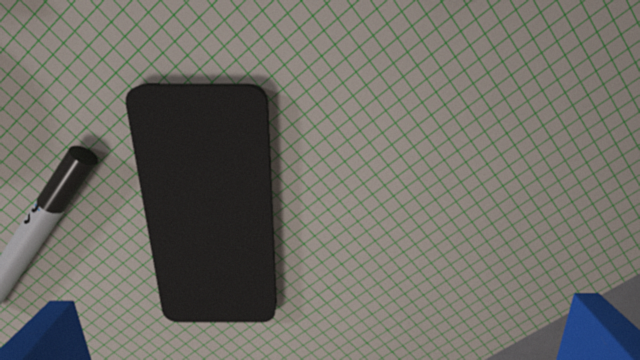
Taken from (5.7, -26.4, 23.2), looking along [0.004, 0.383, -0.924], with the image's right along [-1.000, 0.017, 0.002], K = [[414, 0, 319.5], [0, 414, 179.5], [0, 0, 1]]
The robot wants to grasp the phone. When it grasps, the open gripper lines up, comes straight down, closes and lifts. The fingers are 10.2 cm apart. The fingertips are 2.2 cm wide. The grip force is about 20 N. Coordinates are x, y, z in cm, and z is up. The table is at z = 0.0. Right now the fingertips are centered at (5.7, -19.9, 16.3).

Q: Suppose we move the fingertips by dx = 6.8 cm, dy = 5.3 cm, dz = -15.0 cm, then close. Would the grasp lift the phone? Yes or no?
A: No

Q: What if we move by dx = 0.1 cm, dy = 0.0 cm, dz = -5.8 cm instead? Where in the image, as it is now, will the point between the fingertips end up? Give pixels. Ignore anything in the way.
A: (319, 213)

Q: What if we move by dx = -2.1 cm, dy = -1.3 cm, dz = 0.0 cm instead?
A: (427, 285)

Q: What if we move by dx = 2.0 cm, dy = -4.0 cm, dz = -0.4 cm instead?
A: (215, 159)
